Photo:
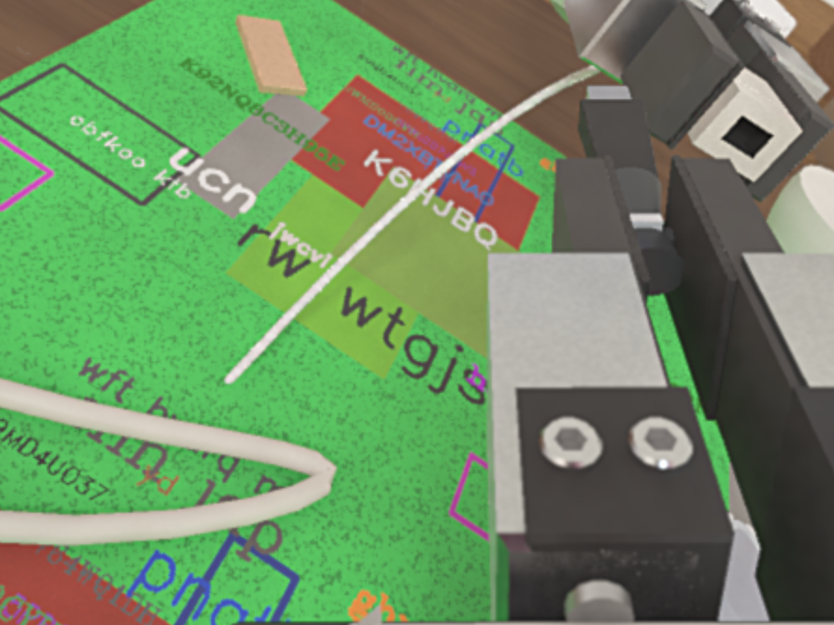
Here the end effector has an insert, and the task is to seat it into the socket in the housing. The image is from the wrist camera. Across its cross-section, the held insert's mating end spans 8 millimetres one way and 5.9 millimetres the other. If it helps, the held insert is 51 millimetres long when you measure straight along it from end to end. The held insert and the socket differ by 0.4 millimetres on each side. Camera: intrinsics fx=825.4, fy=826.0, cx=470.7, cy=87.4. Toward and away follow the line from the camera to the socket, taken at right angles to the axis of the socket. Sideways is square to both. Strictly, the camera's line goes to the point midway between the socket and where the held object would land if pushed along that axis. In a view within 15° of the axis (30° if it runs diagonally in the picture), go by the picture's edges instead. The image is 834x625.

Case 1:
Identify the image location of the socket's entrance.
(747, 137)
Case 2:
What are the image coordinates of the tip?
(606, 98)
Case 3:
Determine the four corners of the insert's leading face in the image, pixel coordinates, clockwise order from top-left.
(587, 85), (627, 85), (624, 111), (585, 110)
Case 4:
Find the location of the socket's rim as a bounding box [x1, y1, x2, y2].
[720, 114, 774, 159]
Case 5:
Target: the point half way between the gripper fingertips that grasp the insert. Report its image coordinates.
(635, 218)
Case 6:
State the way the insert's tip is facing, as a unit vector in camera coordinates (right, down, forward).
[0.02, -0.50, 0.87]
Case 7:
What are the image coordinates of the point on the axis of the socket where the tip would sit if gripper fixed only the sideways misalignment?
(748, 138)
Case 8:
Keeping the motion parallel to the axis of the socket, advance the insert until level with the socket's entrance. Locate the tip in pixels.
(605, 97)
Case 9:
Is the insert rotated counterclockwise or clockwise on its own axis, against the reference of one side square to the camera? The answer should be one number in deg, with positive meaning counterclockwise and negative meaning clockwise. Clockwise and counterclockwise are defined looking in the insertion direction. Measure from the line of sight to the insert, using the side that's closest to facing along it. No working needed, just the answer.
-16
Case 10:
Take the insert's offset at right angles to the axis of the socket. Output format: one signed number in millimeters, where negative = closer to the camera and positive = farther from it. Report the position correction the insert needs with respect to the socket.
22
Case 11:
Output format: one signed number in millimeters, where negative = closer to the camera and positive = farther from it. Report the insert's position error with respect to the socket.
-22
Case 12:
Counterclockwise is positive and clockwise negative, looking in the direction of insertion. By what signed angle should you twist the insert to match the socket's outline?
-33°
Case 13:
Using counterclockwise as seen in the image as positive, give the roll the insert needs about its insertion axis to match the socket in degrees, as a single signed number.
-33
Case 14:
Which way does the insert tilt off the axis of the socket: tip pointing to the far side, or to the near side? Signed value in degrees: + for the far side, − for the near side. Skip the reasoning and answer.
-3
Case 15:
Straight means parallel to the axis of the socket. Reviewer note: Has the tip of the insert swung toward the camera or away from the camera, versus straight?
The tip has swung 3° toward the camera.
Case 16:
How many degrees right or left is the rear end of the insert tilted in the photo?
3° left.
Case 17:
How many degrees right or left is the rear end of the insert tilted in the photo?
3° left.
